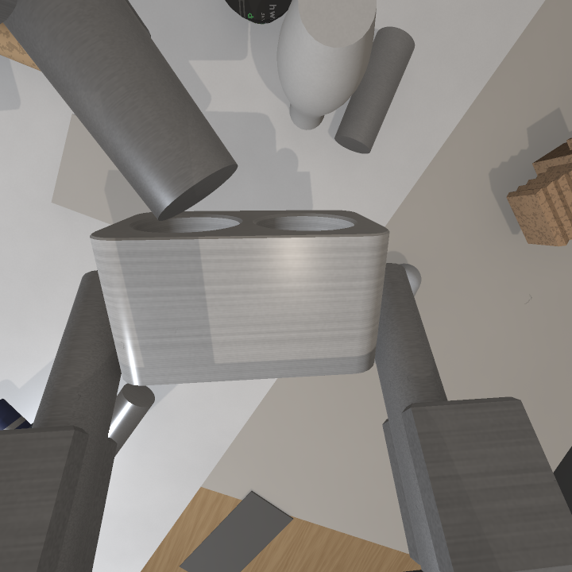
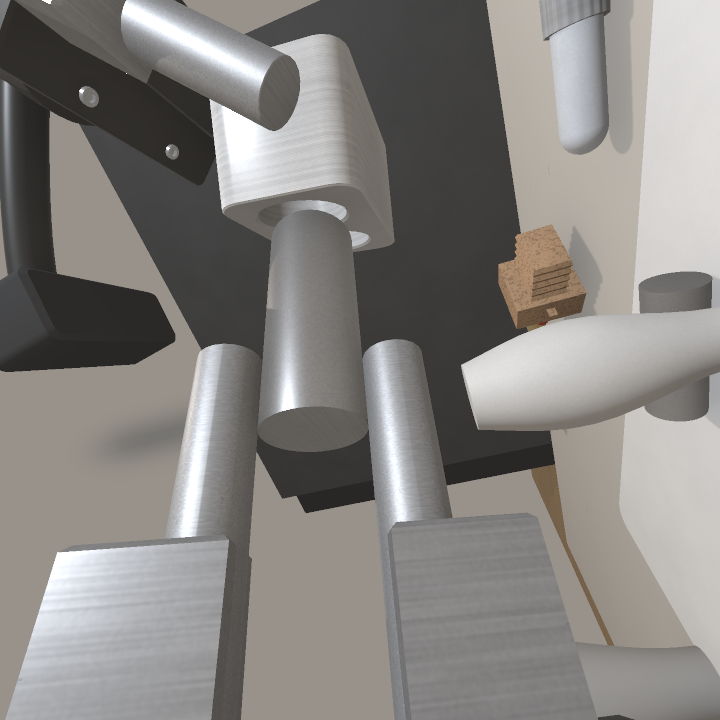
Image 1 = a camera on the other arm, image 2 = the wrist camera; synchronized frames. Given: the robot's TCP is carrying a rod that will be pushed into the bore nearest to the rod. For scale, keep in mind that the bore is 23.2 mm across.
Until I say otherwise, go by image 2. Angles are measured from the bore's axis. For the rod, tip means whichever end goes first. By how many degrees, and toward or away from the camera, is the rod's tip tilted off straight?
34.7 degrees, away from the camera.
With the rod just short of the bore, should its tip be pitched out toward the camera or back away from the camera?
Out toward the camera
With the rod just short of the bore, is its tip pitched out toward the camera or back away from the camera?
Back away from the camera
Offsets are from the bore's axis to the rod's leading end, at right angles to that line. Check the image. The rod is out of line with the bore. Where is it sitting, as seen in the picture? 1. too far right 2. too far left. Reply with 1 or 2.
1
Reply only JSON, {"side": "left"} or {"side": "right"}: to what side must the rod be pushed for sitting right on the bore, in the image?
{"side": "left"}
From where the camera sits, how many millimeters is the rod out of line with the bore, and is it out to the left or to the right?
1.7 mm, to the right
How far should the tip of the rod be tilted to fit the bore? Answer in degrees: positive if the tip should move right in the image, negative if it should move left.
-3.8°
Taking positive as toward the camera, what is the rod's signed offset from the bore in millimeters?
-2.4 mm
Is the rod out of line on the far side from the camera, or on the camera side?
On the far side from the camera, 2.4 mm.
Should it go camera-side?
Yes.
